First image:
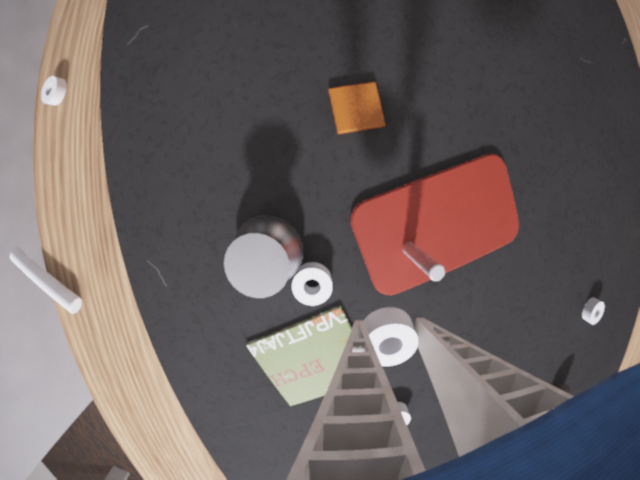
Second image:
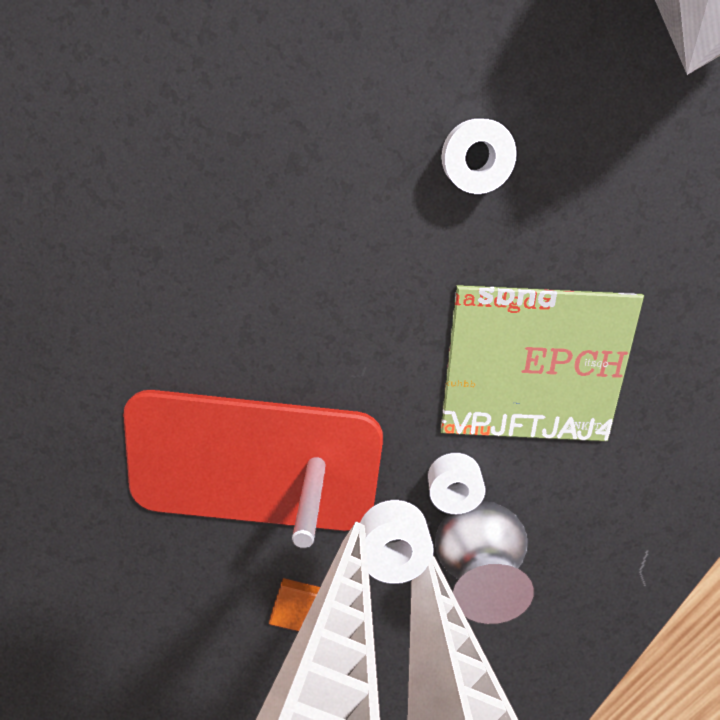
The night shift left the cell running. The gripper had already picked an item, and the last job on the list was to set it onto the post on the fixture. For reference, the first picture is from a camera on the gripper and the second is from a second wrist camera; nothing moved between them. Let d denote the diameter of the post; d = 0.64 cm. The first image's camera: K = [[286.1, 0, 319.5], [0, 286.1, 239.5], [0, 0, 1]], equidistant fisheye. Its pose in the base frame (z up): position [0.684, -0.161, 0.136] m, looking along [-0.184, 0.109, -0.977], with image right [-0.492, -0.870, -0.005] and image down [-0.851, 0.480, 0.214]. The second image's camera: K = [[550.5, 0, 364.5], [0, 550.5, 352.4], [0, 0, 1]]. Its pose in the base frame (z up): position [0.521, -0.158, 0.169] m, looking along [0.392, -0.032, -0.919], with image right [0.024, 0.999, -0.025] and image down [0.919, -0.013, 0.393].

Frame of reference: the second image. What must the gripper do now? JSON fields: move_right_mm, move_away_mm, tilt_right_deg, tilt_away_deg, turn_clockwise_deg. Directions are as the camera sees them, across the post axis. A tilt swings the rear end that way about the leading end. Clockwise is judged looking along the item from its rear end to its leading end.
{"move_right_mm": -25.4, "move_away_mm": 10.1, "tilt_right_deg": -5, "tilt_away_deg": 7, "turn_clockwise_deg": 0}

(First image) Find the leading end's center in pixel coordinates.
x=386, y=328

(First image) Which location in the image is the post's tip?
x=437, y=273

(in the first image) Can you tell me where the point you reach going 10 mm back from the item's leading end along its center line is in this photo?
x=390, y=346

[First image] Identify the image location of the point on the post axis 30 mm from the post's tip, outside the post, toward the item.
x=476, y=307

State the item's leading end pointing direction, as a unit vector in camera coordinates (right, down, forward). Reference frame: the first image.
[0.04, -0.35, 0.94]

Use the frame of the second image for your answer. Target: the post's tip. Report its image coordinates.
x=302, y=540

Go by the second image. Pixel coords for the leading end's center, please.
x=392, y=529

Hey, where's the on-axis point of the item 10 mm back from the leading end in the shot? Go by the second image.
x=396, y=552

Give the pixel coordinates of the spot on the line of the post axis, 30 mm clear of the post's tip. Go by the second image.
x=286, y=627

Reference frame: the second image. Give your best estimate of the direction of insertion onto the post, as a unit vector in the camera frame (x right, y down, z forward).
[0.02, -0.39, 0.92]

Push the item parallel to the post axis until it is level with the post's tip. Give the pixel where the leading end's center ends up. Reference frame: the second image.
x=392, y=519

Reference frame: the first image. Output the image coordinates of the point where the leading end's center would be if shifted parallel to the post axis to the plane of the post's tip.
x=383, y=322
